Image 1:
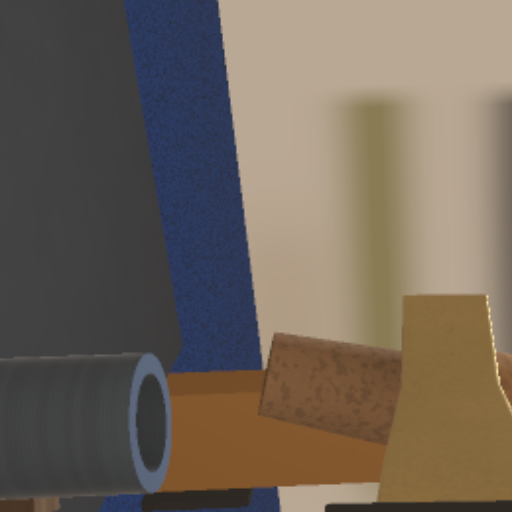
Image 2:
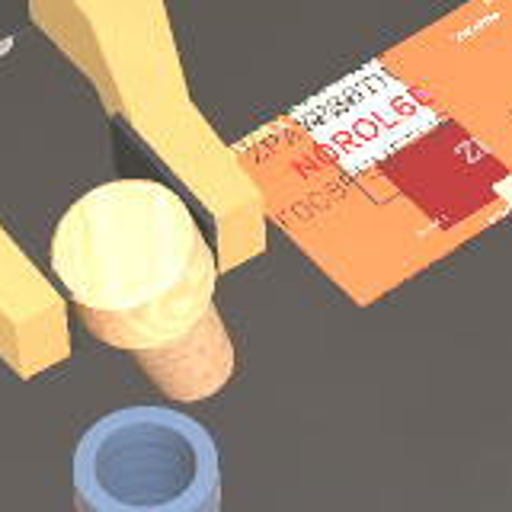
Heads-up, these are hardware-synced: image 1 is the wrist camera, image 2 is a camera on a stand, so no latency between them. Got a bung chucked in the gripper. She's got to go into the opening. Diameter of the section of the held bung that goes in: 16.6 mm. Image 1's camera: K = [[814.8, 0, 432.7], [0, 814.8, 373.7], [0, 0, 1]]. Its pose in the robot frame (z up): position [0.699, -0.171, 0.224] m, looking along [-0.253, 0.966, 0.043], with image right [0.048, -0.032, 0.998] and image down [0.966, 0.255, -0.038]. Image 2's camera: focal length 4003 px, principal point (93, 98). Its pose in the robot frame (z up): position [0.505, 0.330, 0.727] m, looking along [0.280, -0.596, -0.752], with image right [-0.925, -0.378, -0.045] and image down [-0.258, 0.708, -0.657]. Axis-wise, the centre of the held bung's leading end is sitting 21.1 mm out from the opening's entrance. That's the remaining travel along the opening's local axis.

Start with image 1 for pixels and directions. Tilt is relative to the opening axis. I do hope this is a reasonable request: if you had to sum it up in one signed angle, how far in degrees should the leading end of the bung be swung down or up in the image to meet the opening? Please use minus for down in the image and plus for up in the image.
-13°
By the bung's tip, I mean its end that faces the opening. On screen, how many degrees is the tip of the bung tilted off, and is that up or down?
13°, up
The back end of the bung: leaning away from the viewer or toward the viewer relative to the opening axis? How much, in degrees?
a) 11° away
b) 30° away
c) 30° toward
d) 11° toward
a
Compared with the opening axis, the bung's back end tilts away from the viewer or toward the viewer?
away
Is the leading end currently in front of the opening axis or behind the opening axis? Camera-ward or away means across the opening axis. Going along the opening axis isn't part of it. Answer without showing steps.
in front
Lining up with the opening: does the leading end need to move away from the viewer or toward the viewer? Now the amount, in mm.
away, 6.4 mm
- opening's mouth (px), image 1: (152, 422)
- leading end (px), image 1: (266, 373)
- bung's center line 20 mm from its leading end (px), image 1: (381, 395)
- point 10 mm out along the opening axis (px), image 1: (210, 420)
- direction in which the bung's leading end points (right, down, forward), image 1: [-0.96, -0.19, -0.23]
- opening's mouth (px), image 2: (145, 464)
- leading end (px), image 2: (192, 362)
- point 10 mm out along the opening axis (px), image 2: (143, 429)
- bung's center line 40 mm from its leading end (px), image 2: (122, 247)
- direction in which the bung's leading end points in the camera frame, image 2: [0.29, 0.50, 0.81]
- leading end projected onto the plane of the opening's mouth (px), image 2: (195, 438)
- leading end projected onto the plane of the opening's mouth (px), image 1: (139, 378)
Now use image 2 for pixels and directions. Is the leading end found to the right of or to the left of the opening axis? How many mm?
right, 8.7 mm
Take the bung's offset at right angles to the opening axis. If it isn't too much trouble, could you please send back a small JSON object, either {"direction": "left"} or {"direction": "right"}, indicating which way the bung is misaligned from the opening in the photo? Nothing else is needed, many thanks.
{"direction": "right"}
